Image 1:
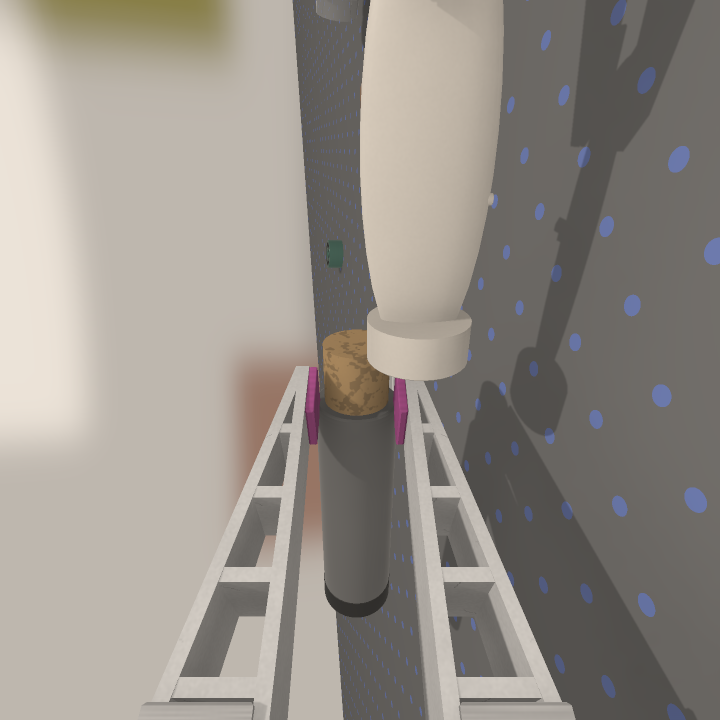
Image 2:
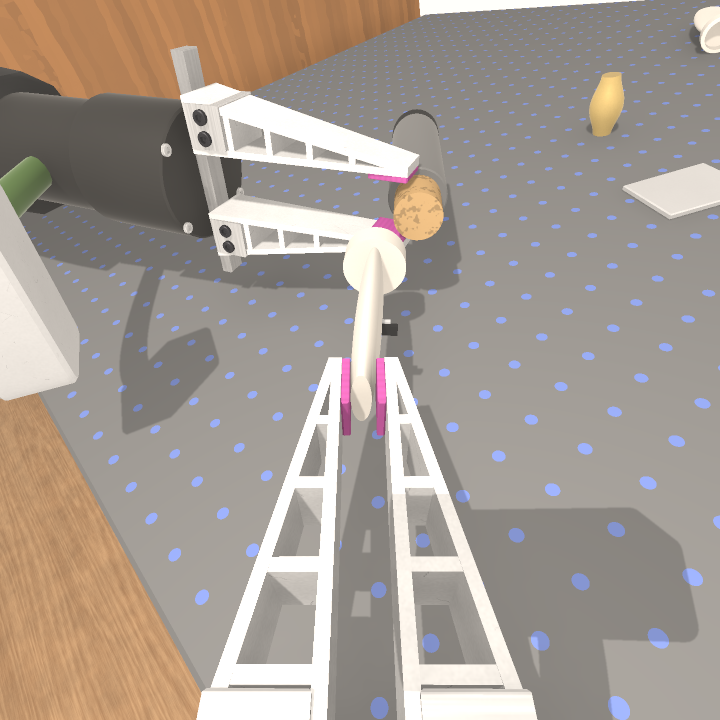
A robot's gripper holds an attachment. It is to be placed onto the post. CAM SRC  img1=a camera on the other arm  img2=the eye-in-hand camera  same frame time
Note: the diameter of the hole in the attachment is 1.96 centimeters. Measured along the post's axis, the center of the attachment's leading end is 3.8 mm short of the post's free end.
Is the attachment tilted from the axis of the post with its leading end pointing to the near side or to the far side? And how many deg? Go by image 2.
1 deg to the far side

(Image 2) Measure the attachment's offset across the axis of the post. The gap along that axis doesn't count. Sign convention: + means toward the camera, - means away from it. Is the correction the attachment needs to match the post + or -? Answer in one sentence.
The correction is +.

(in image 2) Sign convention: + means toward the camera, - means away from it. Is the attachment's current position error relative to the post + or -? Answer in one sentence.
The error is -.

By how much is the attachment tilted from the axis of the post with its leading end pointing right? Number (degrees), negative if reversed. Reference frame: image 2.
0

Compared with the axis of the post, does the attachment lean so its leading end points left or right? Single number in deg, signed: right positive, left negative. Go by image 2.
0

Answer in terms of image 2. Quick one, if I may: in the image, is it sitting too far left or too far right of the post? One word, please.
left

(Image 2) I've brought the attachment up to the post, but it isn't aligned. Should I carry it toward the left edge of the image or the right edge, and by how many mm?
The right edge, 16.3 mm
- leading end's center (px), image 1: (416, 356)
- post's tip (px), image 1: (356, 343)
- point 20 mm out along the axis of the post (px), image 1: (356, 274)
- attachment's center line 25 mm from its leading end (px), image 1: (422, 257)
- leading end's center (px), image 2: (375, 255)
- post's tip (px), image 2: (418, 217)
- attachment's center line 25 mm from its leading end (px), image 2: (372, 288)
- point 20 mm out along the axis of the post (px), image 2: (419, 241)
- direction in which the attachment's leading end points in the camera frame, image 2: [0.08, -0.67, 0.74]
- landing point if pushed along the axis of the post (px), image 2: (376, 250)
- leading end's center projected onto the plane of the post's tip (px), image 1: (415, 370)

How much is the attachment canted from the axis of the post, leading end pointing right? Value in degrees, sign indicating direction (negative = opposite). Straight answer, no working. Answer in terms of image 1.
1
